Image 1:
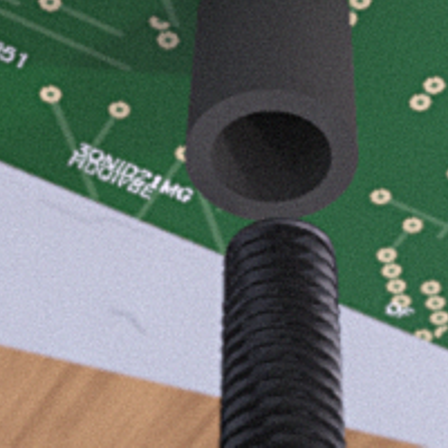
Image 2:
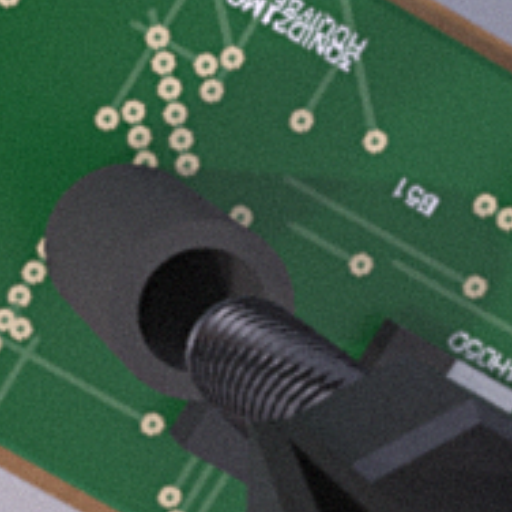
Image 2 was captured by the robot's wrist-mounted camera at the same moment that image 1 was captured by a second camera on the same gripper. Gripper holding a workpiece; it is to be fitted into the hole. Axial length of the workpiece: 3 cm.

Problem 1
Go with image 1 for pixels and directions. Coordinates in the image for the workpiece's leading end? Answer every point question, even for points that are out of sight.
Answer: [280, 254]
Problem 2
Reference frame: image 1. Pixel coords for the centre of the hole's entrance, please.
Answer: [271, 157]
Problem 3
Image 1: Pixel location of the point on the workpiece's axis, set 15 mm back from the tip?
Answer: [282, 444]
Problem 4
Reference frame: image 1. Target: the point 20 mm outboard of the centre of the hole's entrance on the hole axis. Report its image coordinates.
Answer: [267, 377]
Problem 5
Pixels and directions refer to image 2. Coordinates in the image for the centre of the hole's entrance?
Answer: [202, 310]
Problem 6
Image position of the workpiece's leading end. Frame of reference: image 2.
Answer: [243, 352]
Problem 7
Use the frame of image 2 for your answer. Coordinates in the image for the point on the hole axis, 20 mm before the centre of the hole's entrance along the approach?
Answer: [324, 417]
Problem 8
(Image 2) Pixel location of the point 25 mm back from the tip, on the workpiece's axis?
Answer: [424, 506]
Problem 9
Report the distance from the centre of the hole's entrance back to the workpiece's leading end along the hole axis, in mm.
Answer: 9.4 mm
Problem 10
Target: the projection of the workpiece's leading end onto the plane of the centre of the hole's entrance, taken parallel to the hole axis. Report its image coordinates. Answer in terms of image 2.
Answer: [191, 307]
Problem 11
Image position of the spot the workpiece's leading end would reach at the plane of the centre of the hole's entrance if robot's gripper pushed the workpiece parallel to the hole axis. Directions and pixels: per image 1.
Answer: [281, 160]
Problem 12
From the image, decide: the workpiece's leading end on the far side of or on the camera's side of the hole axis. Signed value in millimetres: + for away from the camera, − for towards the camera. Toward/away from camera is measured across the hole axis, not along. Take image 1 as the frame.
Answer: 0.3
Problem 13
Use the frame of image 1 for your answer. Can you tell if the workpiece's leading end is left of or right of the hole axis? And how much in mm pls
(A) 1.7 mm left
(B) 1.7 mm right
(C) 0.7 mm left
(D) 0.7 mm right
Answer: D
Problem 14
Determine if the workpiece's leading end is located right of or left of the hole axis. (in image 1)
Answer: Right
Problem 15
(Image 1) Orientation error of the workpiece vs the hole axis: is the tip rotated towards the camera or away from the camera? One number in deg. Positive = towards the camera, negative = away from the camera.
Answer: 1
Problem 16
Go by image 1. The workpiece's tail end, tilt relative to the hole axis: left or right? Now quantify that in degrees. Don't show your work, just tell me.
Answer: Right, 1°
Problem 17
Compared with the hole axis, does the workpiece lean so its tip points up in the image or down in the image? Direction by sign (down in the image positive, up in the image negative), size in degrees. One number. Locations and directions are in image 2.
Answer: 1
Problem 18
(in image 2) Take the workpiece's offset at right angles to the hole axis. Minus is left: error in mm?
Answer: -0.7 mm
